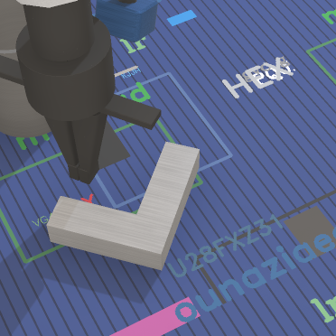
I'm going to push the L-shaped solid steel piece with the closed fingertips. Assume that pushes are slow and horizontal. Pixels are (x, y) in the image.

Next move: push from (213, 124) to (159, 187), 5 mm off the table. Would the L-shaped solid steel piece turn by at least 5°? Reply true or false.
false
